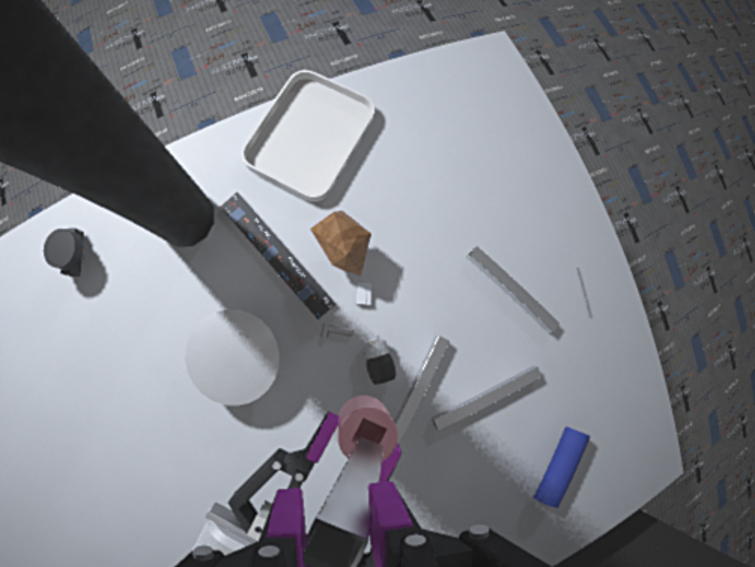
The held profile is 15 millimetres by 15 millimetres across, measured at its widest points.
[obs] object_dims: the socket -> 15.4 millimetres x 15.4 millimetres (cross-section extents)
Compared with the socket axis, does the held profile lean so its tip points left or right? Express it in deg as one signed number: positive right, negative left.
7

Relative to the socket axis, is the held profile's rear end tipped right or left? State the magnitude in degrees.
Left, 7 degrees
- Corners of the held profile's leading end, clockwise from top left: [359, 436], [384, 446], [374, 470], [349, 460]

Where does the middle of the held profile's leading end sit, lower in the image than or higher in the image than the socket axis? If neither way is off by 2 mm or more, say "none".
Lower

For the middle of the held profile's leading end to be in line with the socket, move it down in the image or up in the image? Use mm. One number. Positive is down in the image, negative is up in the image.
-10

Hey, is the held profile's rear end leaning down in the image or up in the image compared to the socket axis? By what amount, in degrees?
Up, 4 degrees

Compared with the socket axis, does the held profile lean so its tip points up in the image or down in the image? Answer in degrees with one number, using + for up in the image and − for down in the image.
-4
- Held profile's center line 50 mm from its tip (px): [359, 473]
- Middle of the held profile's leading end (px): [366, 453]

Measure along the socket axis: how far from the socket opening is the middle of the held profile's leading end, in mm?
Unclear when looking along the axis: about 0 to 16 mm. A look from the side would help.

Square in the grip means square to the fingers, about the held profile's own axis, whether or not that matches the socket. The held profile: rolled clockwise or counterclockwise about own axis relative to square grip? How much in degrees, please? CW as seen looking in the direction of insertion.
Clockwise, 26 degrees
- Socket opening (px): [369, 435]
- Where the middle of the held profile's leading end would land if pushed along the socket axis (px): [366, 452]
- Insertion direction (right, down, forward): [0.06, 0.12, 0.99]
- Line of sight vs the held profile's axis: 11 degrees
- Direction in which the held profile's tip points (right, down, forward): [0.18, 0.18, 0.97]
